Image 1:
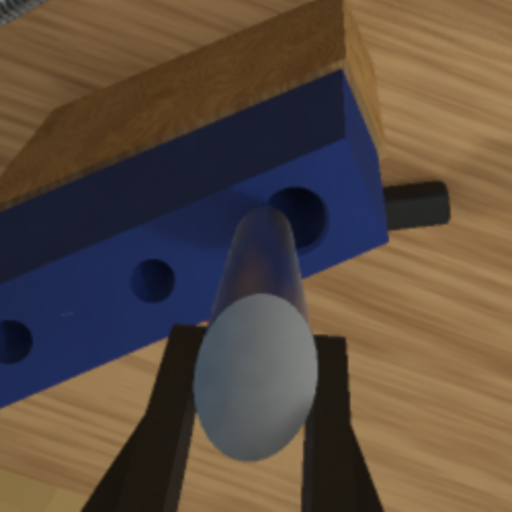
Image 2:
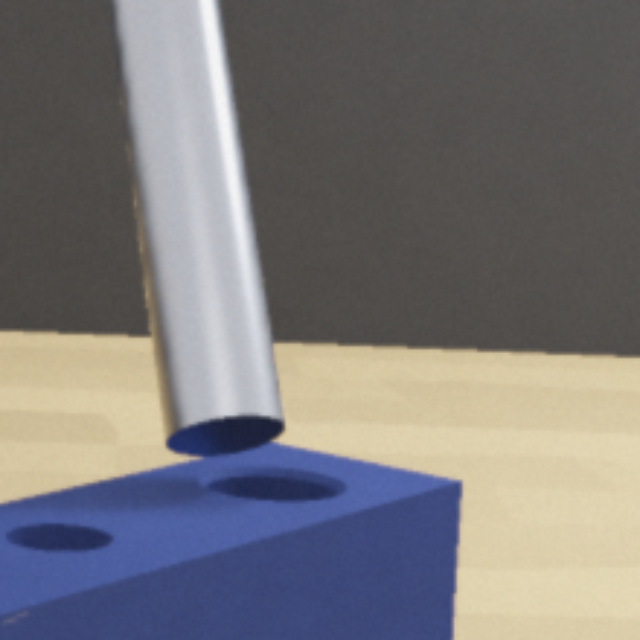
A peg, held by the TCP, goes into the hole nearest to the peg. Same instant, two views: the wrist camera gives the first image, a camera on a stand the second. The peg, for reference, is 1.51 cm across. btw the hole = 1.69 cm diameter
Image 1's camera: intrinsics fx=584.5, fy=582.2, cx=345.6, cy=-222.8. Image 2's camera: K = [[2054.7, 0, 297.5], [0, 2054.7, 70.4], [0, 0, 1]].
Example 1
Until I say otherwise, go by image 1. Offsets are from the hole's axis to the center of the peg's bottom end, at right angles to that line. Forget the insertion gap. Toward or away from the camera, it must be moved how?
Toward the camera
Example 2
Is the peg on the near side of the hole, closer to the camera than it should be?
No
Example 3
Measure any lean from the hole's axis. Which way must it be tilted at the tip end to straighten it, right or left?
right
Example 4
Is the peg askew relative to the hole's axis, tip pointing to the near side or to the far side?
far side
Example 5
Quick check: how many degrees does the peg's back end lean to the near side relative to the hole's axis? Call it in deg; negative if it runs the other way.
32
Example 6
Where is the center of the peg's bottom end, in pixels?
(262,242)
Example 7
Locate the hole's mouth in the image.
(294,220)
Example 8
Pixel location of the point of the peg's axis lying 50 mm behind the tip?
(260,295)
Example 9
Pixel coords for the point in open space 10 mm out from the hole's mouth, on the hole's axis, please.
(291,252)
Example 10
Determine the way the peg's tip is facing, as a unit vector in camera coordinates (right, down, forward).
[-0.11, 0.50, 0.86]
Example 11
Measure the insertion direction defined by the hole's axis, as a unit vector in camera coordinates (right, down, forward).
[-0.03, -0.02, 1.00]
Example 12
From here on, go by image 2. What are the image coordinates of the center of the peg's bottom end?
(225,436)
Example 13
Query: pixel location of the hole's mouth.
(272,483)
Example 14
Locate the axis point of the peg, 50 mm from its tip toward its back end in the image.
(175,81)
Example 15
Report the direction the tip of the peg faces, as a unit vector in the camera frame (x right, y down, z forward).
[0.15, 0.87, -0.46]
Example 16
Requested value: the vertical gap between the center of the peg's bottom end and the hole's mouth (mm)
6.5 mm
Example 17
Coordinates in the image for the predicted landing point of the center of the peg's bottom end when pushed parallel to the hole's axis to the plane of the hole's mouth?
(222,488)
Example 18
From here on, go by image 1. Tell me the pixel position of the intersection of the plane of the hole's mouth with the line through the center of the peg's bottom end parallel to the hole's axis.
(265,222)
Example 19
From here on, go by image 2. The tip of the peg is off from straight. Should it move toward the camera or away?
away
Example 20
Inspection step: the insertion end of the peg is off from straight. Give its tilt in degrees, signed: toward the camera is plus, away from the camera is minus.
30°
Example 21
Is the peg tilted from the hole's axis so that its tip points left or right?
right
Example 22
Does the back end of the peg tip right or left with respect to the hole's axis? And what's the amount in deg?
left, 11°
